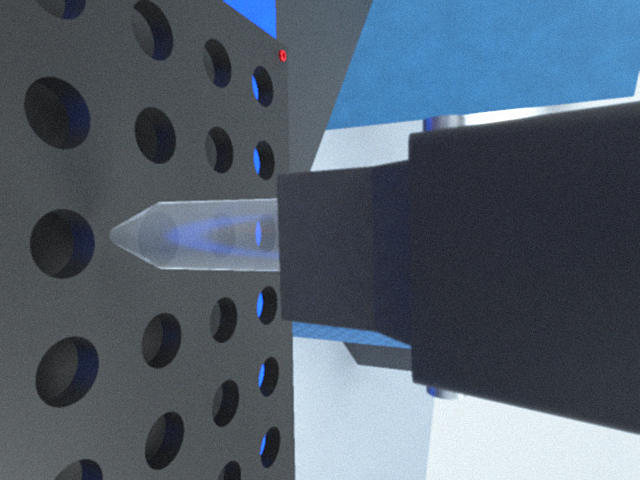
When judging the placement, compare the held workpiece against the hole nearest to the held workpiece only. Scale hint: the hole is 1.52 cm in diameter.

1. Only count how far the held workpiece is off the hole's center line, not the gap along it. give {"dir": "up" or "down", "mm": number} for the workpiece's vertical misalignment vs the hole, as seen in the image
{"dir": "up", "mm": 2}

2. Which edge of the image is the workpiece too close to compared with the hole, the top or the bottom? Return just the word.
top

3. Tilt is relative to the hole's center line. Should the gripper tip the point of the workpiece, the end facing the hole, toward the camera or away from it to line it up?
Away from it

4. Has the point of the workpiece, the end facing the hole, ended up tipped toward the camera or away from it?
Toward the camera

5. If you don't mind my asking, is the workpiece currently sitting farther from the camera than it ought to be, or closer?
farther

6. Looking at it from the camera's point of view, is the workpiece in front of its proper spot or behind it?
behind

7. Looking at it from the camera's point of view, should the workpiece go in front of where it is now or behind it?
front
